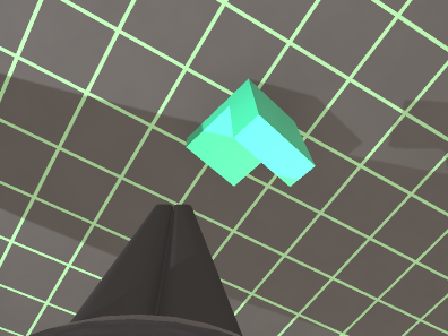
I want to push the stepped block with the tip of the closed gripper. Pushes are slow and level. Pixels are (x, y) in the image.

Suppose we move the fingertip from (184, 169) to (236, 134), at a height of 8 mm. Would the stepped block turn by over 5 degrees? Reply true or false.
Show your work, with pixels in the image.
In the image, it goes mostly right.
The center of mass is at (254, 133). Projected to the push's height, it's at (252, 123).
The push's line passes through the center of mass.
Pushing right, through the center of mass, slides it with almost no turn.
Answer: false
